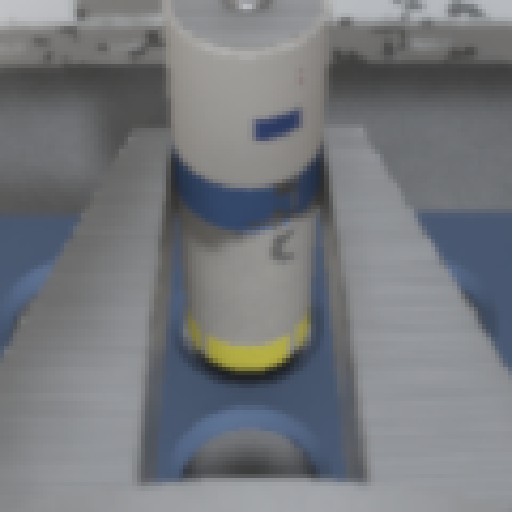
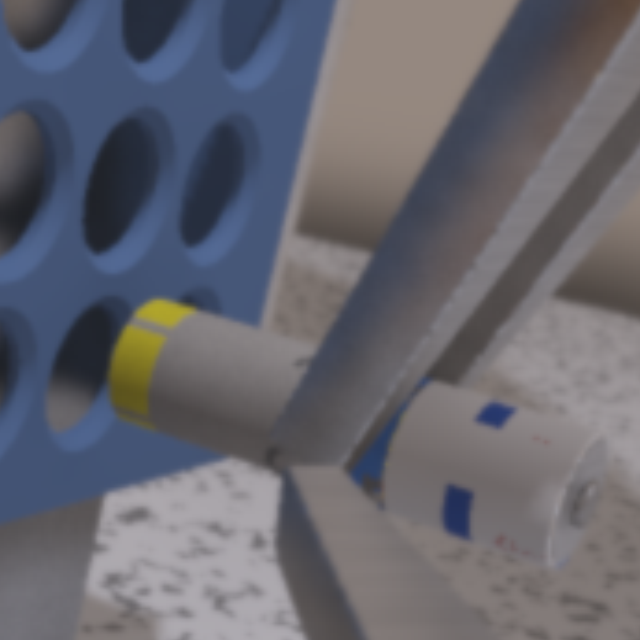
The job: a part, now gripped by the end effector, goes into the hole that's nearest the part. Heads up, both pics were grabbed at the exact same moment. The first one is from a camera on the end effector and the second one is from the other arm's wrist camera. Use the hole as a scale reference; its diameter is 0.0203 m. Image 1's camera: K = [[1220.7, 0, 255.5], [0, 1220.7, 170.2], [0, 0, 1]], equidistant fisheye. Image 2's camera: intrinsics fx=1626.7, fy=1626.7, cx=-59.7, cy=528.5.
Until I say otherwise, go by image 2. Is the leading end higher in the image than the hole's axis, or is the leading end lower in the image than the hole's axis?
higher

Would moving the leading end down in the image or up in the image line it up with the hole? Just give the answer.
down

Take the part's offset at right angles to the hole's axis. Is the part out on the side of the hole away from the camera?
No
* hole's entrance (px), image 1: (247, 320)
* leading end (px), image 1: (248, 317)
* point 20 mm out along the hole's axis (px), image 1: (246, 245)
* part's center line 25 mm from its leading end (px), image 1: (247, 217)
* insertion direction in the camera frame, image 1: [0.00, 0.63, 0.78]
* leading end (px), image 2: (142, 360)
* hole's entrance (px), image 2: (93, 374)
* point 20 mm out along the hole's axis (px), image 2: (208, 413)
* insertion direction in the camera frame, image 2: [-0.78, -0.33, 0.54]
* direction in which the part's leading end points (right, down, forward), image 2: [-0.77, -0.33, 0.54]
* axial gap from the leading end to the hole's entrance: 0.008 m
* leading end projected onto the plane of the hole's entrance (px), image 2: (98, 346)
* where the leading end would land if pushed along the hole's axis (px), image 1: (248, 344)
